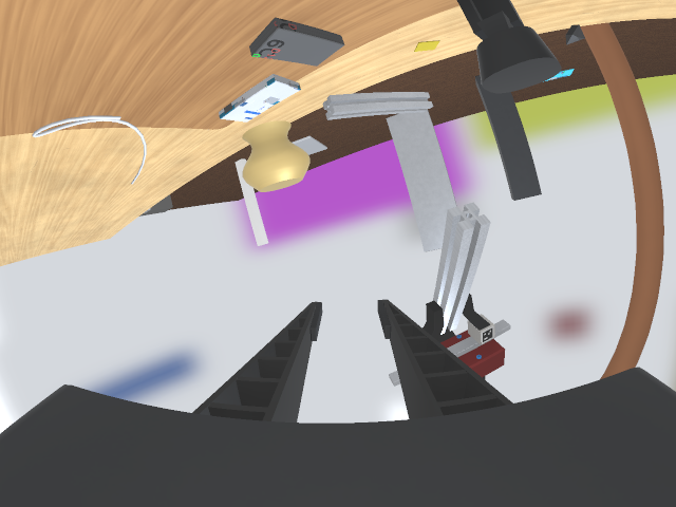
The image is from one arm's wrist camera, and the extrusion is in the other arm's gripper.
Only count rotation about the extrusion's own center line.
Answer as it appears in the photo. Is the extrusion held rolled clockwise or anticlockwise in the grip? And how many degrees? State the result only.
Clockwise, 4°
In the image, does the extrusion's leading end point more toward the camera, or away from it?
Toward
